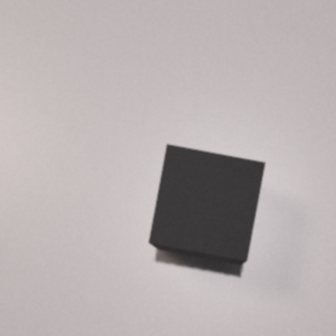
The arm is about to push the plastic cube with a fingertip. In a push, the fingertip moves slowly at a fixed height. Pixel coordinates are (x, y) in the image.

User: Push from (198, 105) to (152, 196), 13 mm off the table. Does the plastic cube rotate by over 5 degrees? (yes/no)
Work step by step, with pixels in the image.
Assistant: In the image, it goes mostly down.
The center of mass is at (207, 209).
The push's line passes left of the center of mass.
Pushing down, left of the center of mass, turns it counterclockwise.
Answer: yes
